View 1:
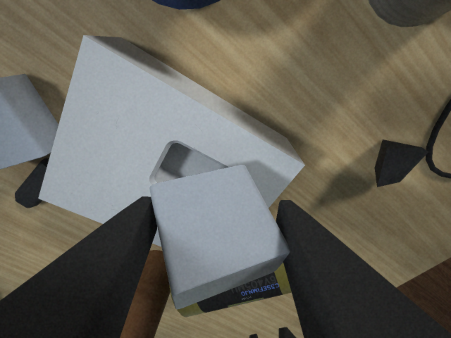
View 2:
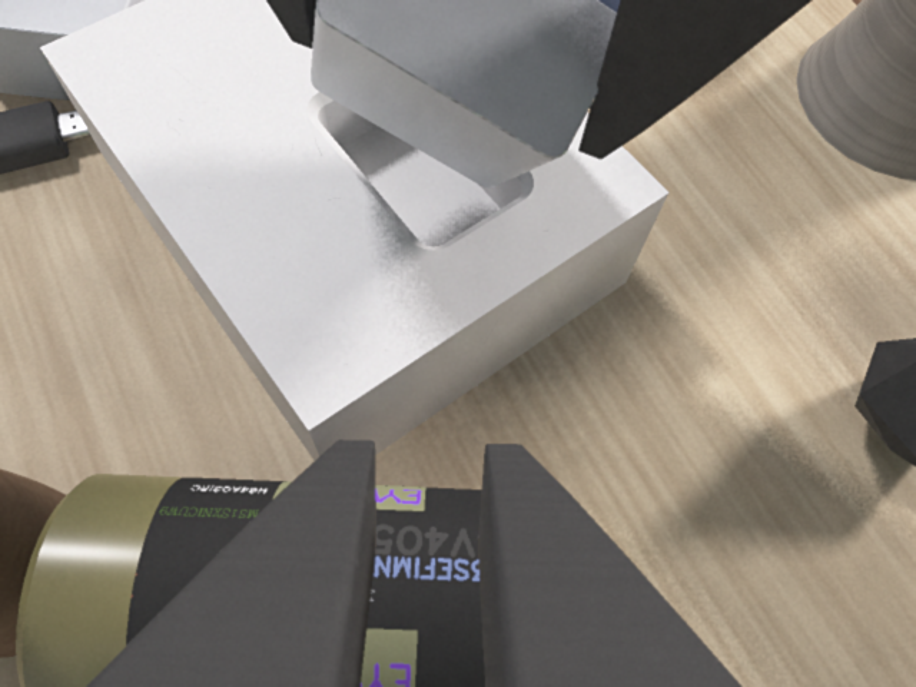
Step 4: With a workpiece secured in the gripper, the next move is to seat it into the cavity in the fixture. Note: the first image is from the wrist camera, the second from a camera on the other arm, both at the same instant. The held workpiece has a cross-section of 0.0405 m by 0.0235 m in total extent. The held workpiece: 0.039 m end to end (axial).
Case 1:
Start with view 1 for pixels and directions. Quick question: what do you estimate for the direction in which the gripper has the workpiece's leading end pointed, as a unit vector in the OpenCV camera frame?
[-0.35, -0.74, 0.57]

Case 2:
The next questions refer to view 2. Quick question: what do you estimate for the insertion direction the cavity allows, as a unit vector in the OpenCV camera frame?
[-0.04, 0.42, 0.91]

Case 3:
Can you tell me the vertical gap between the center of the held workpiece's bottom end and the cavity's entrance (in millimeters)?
13.0 mm

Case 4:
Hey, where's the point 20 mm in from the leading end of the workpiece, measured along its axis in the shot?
(451, 56)

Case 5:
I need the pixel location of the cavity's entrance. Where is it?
(418, 144)

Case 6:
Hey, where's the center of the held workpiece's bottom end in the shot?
(430, 85)

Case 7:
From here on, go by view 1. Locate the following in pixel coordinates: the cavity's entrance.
(200, 182)

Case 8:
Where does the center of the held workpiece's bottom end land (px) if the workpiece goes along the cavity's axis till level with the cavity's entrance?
(201, 175)

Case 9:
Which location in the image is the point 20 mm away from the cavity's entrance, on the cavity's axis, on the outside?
(196, 207)

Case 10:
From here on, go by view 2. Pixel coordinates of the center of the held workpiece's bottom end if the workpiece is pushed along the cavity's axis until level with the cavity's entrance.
(430, 130)

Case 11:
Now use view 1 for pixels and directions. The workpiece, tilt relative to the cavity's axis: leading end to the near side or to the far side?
Near side

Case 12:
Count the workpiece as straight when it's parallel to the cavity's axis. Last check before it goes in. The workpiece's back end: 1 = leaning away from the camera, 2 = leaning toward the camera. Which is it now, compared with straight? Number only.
1

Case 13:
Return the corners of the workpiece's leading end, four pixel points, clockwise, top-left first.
(148, 184), (246, 163), (237, 193), (155, 215)

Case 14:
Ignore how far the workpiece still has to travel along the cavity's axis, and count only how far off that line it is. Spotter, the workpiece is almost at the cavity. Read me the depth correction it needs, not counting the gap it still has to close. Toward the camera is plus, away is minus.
-4.2 mm

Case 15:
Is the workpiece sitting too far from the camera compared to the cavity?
No

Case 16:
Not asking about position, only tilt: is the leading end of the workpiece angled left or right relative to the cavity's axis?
Left

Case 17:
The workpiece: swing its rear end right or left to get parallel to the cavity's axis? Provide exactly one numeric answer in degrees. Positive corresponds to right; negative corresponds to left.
-24

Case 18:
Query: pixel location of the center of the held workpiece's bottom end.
(199, 189)

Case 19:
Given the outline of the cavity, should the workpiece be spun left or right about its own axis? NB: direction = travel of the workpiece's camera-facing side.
Right

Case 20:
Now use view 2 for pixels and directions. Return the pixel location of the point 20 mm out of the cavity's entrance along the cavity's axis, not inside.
(417, 72)

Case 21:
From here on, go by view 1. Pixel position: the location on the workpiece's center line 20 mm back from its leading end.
(214, 230)
